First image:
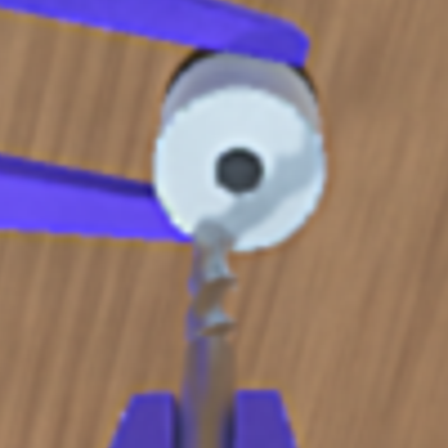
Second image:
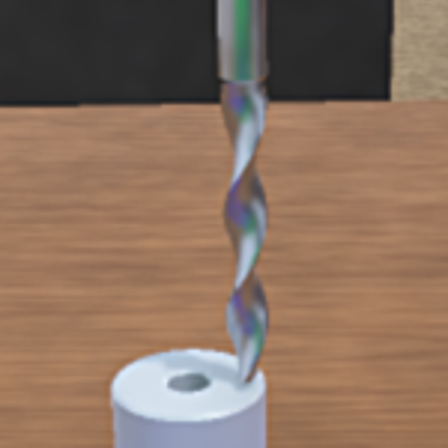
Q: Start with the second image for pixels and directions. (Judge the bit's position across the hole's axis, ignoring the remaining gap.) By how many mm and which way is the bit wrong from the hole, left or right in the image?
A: 6.2 mm right
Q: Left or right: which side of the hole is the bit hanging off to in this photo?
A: right
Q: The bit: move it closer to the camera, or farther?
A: Farther
